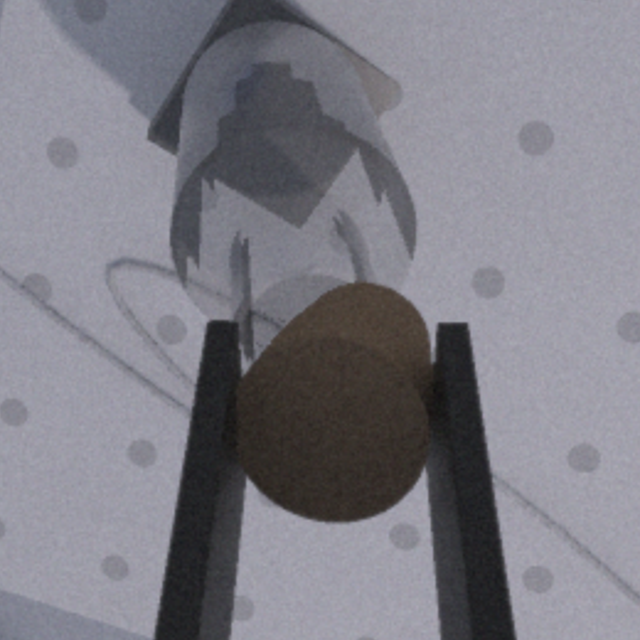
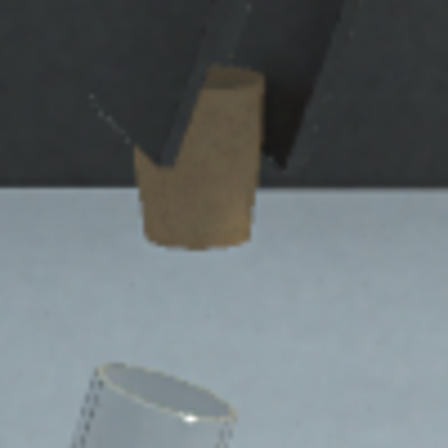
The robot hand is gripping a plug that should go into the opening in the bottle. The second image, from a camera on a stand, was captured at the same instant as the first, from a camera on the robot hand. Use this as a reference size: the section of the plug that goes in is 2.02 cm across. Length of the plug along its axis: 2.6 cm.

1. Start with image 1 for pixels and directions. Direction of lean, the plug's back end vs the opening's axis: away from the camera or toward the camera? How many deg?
toward, 11°

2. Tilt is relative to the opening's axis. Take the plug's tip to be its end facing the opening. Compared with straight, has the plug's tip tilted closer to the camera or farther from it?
Farther from the camera.

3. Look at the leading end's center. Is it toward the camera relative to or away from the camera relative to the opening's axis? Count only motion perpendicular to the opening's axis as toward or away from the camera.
toward

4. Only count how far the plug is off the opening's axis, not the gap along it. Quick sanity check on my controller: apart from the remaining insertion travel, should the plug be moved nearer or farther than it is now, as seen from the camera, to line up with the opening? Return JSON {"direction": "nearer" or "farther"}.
{"direction": "farther"}

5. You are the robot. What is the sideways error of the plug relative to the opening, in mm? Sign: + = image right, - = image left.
+7 mm

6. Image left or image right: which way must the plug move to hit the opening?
Image left

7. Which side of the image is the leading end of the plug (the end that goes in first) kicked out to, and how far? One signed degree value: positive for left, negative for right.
-14°
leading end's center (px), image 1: (364, 345)
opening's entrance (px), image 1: (310, 336)
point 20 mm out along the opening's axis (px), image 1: (322, 409)
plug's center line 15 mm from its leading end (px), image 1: (345, 391)
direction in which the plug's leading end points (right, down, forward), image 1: [0.15, -0.30, 0.94]
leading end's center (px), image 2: (197, 237)
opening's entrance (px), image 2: (166, 391)
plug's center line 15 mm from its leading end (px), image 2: (197, 144)
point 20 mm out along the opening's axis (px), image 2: (205, 271)
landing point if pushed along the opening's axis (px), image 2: (155, 369)
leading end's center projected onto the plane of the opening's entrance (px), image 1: (345, 269)
